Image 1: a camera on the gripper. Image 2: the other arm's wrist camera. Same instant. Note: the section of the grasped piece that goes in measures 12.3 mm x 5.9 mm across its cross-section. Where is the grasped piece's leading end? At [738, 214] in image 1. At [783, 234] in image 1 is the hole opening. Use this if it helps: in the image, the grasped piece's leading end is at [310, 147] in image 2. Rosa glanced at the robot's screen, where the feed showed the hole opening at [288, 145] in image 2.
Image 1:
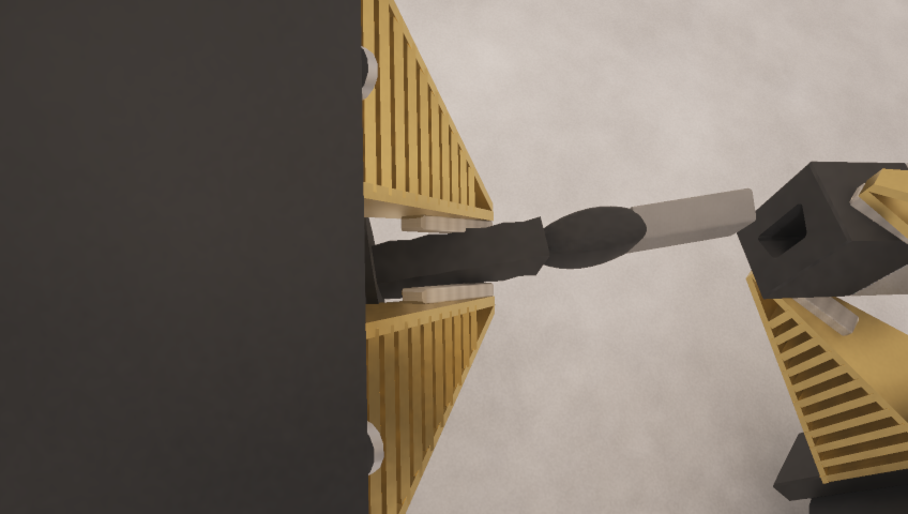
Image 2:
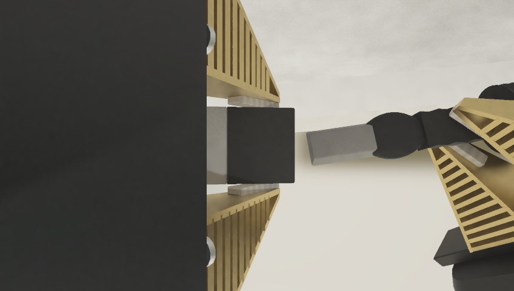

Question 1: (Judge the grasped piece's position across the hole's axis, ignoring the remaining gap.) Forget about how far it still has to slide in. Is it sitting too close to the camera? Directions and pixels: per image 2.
No
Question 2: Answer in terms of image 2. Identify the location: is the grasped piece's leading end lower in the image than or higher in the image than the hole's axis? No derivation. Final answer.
lower
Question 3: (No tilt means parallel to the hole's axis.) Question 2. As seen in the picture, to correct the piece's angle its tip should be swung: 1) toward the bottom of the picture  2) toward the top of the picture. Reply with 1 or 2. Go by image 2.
2
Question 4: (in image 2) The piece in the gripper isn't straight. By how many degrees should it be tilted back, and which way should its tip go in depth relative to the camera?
5°, tip toward the camera
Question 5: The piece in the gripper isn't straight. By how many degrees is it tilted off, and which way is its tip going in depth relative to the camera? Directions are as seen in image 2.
5°, tip away from the camera
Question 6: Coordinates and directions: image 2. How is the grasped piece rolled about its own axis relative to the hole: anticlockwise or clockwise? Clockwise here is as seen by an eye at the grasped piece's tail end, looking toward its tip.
clockwise
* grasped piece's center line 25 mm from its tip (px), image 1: [611, 235]
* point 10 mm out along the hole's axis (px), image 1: [736, 234]
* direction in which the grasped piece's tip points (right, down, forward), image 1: [0.98, -0.16, 0.09]
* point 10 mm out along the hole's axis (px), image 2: [318, 145]
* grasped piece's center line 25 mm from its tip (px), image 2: [380, 137]
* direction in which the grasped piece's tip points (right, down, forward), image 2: [-0.99, 0.15, -0.05]
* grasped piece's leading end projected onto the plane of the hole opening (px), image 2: [286, 147]
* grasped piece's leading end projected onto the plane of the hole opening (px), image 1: [778, 214]
